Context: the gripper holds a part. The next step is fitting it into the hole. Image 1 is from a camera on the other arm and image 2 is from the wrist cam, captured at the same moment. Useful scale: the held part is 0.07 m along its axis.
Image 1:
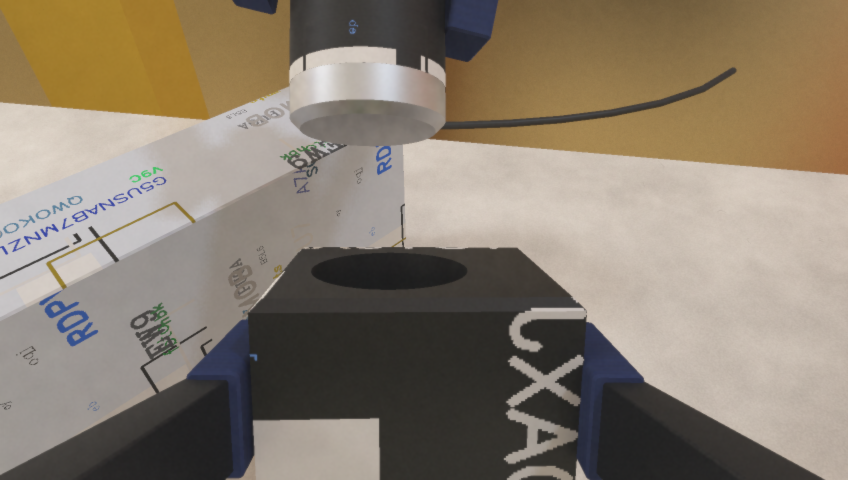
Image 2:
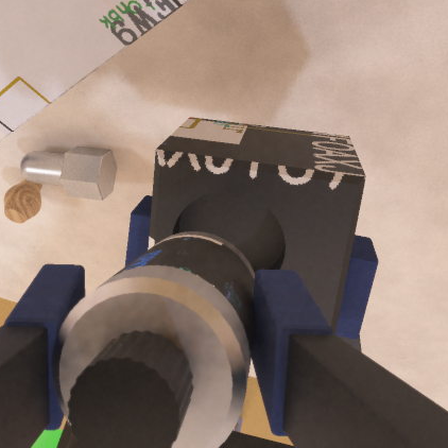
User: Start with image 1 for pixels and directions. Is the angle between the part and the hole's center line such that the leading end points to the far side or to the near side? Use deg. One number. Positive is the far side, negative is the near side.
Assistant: -13
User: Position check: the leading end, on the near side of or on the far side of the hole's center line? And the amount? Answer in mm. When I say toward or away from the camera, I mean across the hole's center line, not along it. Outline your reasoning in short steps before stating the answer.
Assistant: Image 1: leading end at (368, 131), hole at (389, 268)
Image 2: leading end at (196, 292), hole at (227, 245)
Let g be the gap along the axis, d the offset away from image 1's camera, and s the offset to the right in image 1
s ≈ -4.4 mm
In image 1 it looks 28.3 mm out along the axis: 0.97 g + 0.23 d = 28.3
In image 2 it looks 13.7 mm out along the axis: 0.39 g - 0.9 d - 0.17 s = 13.7
Solving: g = 29.6 mm, d = -1.6 mm
Answer: near side, 1.6 mm
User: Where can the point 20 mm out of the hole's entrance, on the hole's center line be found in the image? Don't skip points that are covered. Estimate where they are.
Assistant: (390, 177)
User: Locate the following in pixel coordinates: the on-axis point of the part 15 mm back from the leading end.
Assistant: (368, 60)
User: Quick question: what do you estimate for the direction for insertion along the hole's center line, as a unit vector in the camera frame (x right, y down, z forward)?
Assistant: [-0.01, 0.98, 0.18]
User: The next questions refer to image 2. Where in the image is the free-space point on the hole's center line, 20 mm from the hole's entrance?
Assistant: (218, 273)
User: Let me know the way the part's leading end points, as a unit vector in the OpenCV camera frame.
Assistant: [0.19, -0.07, 0.98]
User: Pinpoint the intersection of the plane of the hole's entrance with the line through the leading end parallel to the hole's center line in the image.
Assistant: (212, 248)
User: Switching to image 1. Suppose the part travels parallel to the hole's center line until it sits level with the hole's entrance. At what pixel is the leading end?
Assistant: (369, 270)
